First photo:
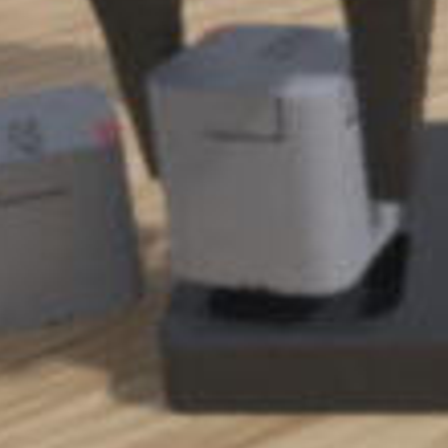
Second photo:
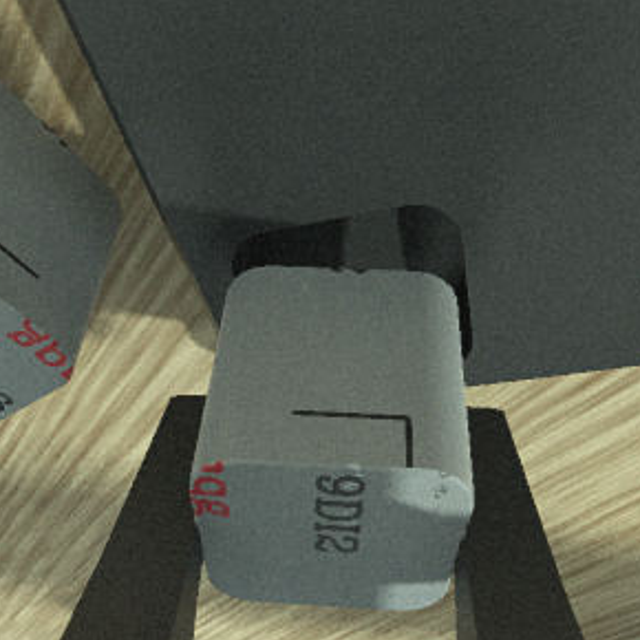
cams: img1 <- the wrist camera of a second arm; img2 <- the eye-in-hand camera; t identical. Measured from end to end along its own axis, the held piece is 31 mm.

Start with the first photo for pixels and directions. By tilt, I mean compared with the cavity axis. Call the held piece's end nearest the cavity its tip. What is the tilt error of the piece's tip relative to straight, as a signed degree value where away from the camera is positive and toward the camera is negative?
-2°

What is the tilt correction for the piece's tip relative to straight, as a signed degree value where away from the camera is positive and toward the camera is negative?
+2°

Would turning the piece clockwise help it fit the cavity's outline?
No.

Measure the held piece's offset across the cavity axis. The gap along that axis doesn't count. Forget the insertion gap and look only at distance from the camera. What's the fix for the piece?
Move it away from the camera.

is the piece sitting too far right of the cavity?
no
